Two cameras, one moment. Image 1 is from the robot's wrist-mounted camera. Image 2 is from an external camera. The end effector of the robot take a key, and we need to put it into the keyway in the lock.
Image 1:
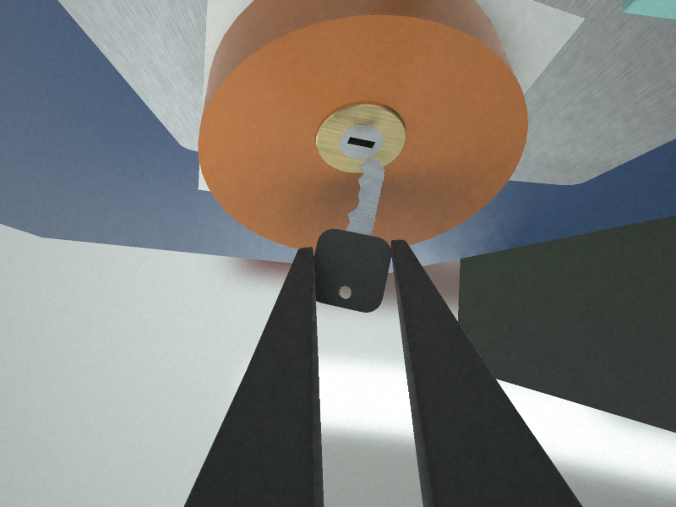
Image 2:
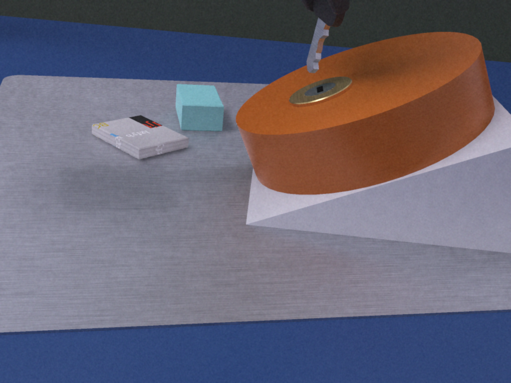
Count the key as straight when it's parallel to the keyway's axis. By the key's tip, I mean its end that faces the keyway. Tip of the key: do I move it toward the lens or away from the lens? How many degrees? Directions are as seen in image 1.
Away from the lens, 27°
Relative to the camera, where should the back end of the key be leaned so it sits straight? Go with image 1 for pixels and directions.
Toward the camera
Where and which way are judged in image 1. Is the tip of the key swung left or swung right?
It's swung right.
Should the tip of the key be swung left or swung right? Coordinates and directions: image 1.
It should be swung left.
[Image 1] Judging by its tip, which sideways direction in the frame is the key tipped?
Right
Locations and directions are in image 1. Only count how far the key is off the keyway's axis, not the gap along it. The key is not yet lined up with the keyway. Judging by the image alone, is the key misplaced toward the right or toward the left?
Toward the right
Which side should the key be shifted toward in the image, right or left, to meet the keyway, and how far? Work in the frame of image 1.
Left, 3.2 mm
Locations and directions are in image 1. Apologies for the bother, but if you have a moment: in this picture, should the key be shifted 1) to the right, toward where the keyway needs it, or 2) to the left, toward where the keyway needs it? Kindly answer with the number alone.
2
